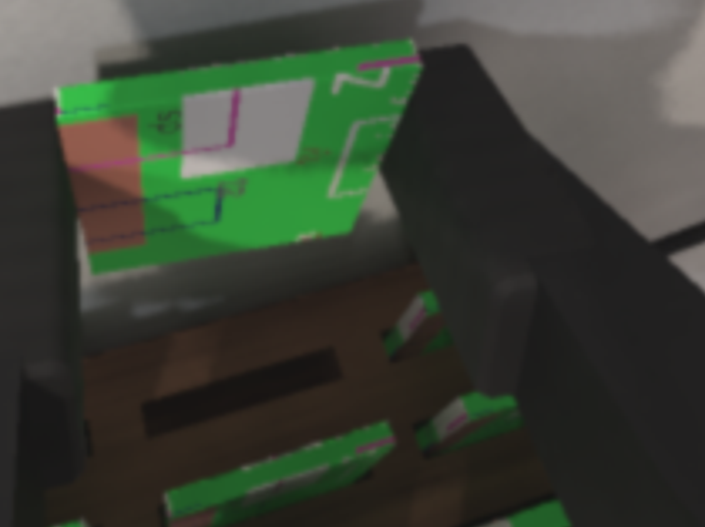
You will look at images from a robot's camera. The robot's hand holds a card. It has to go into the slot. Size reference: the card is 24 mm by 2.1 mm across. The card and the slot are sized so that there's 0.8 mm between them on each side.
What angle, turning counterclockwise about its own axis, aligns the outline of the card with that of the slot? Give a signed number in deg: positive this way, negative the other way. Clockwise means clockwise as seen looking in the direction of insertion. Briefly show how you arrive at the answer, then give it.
Across its leading end, its midline runs from x=91, y=263 to x=346, y=221
Matched to the slot, that would run from x=92, y=276 to x=342, y=209
So it's rolled about 5° clockwise
Final answer: 5
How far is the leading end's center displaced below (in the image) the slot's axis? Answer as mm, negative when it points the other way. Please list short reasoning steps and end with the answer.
Leading end at x=221, y=242, slot at x=243, y=390
Gap along the axis ≈ 42.9 mm
Pushed straight in, it lands at x=207, y=354
Its miss has a component of 36.3 px up in the image
Scale that way ≈ 9.21 px/mm
Offset = 36.3 / 9.21 = 3.9 mm
Final answer: -3.9
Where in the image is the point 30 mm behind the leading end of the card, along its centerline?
x=240, y=90
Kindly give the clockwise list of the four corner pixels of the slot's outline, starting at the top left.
x=140, y=403, x=333, y=345, x=343, y=378, x=146, y=439
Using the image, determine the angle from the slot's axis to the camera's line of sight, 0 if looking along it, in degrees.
11°
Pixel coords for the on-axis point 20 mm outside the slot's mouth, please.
x=254, y=352
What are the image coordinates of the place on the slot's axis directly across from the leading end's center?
x=272, y=289
